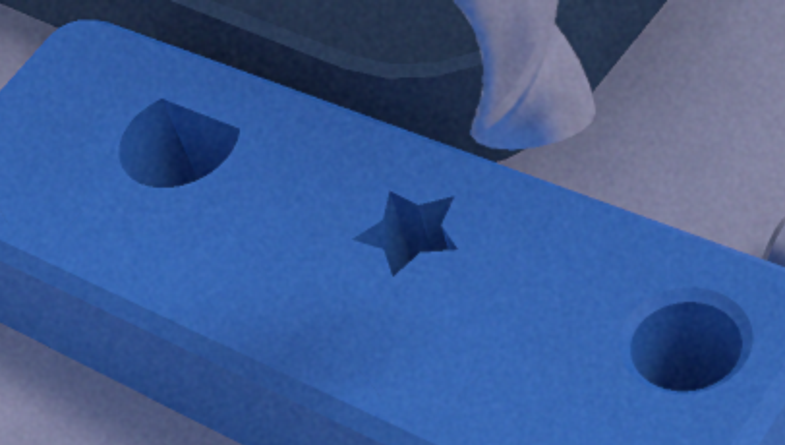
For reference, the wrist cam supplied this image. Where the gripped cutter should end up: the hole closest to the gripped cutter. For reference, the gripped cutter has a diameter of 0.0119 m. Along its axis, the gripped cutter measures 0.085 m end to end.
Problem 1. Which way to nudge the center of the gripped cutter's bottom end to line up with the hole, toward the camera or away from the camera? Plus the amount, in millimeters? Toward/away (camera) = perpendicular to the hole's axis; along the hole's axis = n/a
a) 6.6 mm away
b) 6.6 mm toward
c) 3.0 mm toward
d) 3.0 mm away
c

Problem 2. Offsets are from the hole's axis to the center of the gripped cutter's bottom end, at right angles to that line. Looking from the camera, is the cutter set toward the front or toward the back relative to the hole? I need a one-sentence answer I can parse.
It is set toward the back.

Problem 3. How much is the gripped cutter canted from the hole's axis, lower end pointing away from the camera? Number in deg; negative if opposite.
15

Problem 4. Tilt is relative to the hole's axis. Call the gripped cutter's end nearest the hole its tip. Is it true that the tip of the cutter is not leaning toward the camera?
Yes
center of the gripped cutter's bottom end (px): (533,122)
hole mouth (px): (685,339)
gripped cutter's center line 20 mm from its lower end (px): (501,11)
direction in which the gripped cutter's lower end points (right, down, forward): [0.28, 0.28, 0.92]
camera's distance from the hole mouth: 19.2 cm
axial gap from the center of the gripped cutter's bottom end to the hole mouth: 35.1 mm
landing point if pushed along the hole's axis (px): (573,335)
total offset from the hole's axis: 12.3 mm
